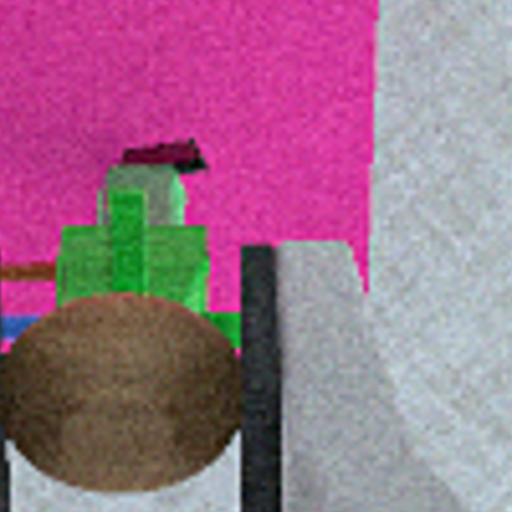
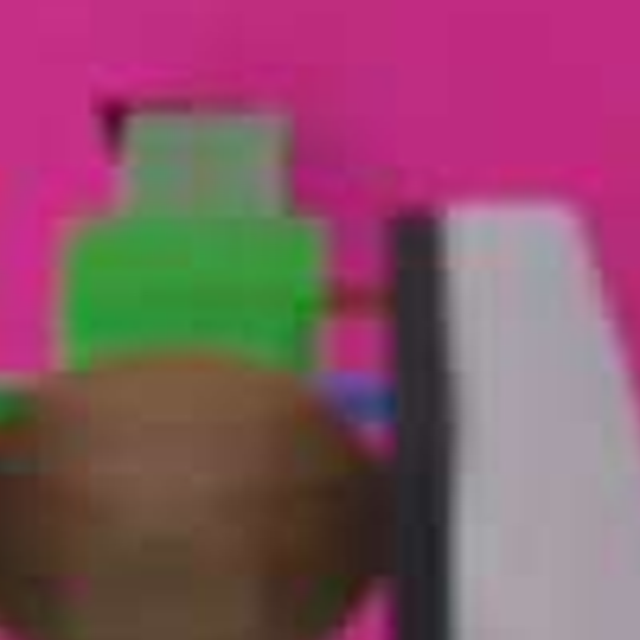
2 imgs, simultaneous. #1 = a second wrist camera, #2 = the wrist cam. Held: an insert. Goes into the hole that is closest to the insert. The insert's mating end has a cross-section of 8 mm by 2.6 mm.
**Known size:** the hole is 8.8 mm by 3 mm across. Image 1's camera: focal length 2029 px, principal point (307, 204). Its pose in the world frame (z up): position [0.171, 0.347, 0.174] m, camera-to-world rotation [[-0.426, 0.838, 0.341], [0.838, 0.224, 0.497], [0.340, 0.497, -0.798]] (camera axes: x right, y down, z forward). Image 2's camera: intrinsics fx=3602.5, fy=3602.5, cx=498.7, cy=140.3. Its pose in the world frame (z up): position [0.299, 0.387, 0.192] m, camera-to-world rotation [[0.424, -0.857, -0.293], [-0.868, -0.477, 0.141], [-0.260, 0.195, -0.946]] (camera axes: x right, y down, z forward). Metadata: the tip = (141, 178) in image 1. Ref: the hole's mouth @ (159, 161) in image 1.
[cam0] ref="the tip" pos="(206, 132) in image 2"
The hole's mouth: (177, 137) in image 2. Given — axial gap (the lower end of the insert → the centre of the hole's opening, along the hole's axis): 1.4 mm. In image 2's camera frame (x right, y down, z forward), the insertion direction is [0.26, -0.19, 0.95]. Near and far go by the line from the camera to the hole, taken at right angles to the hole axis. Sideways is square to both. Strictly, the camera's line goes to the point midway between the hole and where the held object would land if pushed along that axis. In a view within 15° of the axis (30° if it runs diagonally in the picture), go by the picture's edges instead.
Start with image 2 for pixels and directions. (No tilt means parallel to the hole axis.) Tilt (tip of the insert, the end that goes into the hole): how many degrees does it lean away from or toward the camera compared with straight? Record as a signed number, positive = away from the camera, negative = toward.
10.1°

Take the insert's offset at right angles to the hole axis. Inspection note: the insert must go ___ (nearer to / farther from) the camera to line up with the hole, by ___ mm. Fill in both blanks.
Farther from, 2.2 mm

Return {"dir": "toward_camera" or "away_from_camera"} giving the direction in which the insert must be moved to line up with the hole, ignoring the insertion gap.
{"dir": "away_from_camera"}
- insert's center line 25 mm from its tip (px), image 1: (131, 289)
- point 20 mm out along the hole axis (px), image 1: (226, 275)
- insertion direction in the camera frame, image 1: [-0.34, -0.50, 0.80]
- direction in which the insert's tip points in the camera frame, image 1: [-0.04, -0.37, 0.93]
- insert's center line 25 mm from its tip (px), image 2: (188, 334)
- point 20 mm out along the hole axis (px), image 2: (31, 219)
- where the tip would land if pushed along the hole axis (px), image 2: (215, 127)
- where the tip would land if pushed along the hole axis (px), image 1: (137, 171)

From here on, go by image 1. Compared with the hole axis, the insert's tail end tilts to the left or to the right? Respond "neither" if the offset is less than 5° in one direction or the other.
left

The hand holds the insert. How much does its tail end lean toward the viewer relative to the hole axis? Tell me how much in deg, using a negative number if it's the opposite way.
+16.6
